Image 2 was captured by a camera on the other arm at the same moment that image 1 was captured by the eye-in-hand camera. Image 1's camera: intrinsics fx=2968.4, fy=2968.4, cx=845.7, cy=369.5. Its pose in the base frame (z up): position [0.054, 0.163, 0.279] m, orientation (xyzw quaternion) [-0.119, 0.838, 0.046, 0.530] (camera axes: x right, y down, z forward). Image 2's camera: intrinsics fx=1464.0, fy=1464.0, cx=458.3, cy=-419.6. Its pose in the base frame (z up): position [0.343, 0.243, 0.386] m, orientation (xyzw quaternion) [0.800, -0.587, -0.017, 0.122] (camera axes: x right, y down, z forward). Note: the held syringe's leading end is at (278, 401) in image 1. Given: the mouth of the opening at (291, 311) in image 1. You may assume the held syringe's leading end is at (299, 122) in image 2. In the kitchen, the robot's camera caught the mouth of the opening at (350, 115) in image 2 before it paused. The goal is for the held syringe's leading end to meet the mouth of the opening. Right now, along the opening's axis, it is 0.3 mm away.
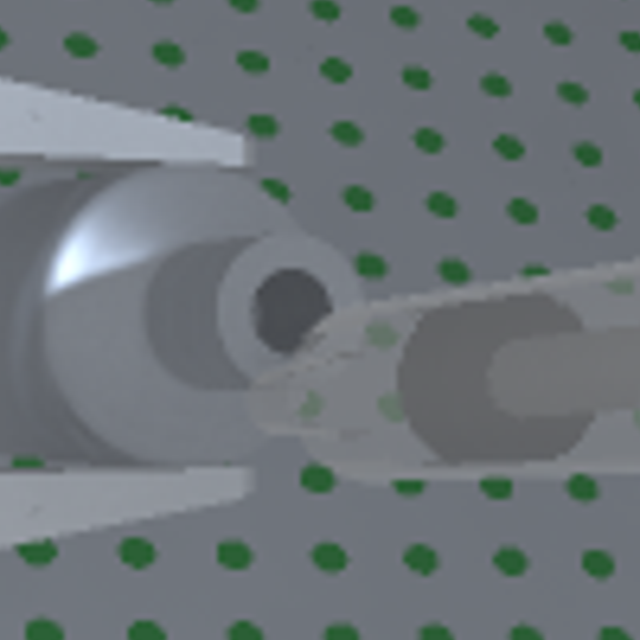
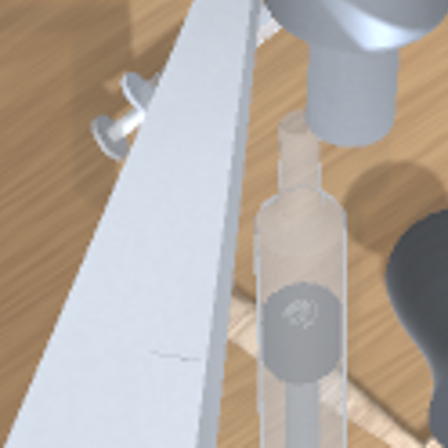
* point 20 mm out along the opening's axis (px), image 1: (422, 306)
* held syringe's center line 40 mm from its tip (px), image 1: (554, 375)
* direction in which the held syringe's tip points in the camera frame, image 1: [-0.55, 0.05, 0.83]
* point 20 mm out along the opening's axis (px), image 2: (342, 243)
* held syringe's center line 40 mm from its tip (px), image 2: (302, 372)
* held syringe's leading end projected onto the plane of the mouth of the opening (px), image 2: (299, 120)
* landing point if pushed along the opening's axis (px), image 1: (276, 401)
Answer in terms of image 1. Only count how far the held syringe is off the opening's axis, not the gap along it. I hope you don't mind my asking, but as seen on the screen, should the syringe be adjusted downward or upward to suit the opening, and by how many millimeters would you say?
Upward, 6 mm
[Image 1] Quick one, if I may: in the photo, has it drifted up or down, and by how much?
Down, 6 mm
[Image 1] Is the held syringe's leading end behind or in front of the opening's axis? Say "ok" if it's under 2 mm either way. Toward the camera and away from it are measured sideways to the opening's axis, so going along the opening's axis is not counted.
ok
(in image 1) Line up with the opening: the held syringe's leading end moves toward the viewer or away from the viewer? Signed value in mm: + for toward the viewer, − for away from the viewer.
-1
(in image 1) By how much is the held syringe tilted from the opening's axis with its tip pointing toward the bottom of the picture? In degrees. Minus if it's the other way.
3
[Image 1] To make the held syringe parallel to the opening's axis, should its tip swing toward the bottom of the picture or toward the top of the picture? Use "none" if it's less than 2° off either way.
up
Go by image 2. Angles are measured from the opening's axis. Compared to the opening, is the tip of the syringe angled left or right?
Left.
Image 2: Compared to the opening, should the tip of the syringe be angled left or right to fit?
Right.
